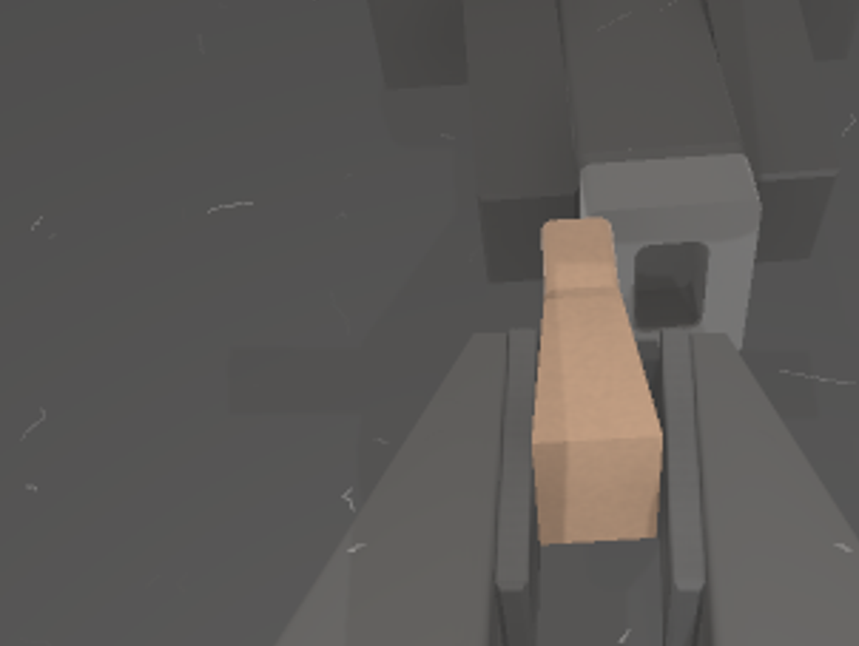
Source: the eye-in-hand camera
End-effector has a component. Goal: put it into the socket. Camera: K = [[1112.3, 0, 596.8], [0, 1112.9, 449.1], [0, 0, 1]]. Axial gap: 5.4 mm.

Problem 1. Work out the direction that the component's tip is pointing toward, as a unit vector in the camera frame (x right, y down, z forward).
[-0.07, -0.79, 0.62]
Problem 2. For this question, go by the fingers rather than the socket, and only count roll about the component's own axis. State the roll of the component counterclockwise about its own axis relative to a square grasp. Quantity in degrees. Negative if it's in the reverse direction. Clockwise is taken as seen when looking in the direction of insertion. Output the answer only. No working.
+0.1
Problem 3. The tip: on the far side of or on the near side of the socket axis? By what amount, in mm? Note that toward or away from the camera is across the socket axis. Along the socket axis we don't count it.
Near side, 10.8 mm
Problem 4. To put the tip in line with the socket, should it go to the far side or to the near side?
Far side
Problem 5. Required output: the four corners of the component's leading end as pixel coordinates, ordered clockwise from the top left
(542, 220), (609, 217), (608, 303), (547, 306)
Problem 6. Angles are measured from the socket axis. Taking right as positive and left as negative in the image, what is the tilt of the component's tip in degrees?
1.9°
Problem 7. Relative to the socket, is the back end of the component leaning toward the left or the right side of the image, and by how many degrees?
Toward the left side, 1.9 degrees
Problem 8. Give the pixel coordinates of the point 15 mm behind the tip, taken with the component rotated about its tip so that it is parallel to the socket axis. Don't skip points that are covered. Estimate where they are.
(594, 387)
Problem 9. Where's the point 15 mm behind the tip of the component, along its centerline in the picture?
(588, 386)
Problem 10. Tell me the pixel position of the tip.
(577, 263)
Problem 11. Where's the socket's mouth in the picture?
(669, 288)
